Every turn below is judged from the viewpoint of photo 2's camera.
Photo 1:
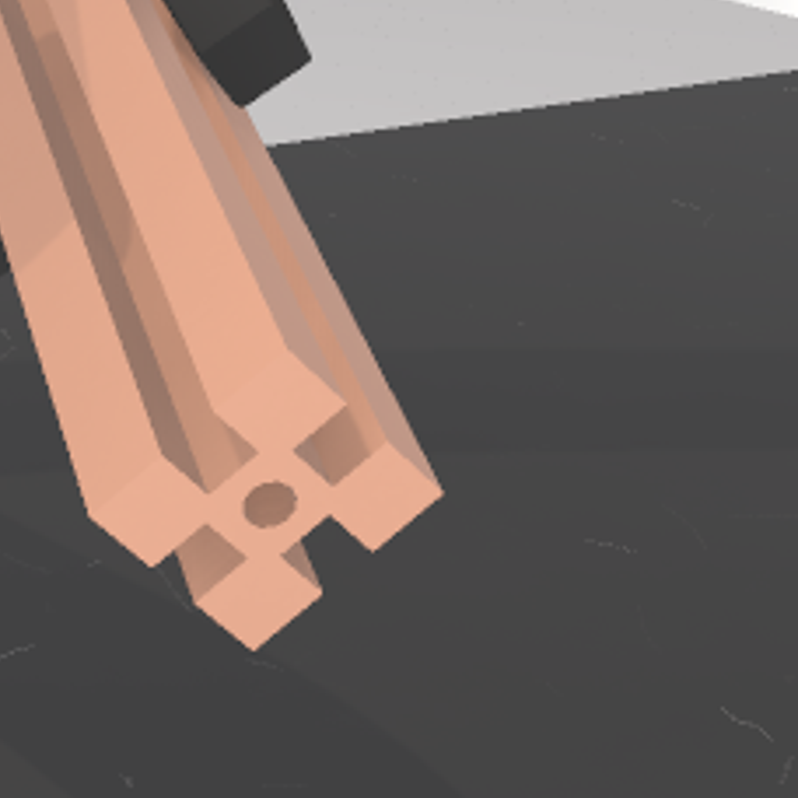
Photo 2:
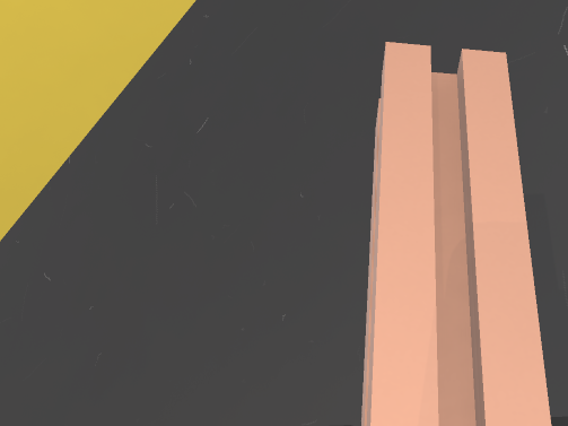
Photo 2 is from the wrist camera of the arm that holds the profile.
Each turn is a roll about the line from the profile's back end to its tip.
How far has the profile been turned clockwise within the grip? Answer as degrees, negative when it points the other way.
8
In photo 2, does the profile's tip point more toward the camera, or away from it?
Away
